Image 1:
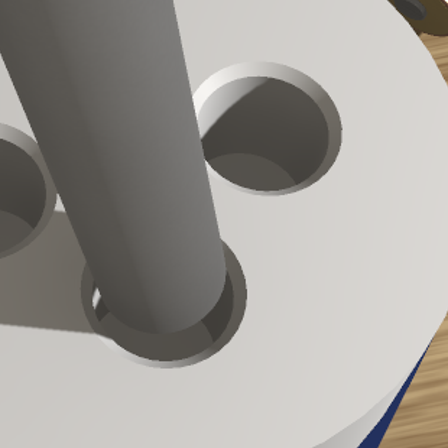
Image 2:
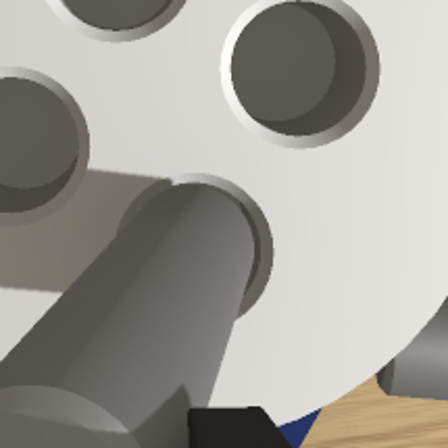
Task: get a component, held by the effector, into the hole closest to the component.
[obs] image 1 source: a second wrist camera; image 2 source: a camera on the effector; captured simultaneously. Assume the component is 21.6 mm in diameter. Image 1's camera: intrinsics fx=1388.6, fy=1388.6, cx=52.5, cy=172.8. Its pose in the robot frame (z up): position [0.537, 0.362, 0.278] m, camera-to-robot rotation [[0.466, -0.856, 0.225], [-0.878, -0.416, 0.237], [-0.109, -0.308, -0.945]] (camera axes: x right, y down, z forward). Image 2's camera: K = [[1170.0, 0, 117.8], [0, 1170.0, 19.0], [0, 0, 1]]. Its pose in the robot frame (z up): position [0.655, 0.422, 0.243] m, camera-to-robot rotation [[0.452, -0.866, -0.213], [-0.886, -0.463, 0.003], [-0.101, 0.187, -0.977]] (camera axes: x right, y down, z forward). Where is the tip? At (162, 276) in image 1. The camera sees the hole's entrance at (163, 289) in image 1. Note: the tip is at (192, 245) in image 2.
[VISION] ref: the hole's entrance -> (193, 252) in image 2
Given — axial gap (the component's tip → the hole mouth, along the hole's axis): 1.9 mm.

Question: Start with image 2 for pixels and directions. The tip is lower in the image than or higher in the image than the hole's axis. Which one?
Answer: higher

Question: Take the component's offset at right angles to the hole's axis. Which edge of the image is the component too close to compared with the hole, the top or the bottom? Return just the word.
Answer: top

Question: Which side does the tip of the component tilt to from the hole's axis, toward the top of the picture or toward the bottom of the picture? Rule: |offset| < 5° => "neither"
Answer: neither

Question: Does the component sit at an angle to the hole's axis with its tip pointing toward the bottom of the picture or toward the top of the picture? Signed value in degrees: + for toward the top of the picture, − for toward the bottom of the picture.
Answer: +1

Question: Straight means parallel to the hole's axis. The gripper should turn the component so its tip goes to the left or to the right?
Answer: So the tip goes to the left.

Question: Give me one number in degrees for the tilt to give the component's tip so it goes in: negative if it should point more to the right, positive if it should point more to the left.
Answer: +11°
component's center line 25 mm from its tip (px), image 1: (142, 212)
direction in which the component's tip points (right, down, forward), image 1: [0.19, 0.46, 0.87]
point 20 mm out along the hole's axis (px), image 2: (202, 278)
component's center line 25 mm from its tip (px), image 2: (172, 280)
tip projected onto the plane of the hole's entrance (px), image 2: (191, 243)
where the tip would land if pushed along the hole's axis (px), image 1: (161, 281)

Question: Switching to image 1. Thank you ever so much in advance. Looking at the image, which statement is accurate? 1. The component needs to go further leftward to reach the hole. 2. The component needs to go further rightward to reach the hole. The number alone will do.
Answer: 2

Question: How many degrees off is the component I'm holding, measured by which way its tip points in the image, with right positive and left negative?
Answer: 11°

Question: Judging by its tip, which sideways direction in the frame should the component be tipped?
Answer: Left
